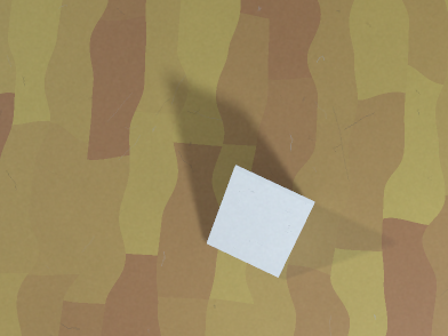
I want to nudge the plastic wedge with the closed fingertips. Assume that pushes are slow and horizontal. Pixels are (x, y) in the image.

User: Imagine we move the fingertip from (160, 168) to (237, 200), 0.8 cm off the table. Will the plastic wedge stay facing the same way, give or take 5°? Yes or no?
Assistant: Yes
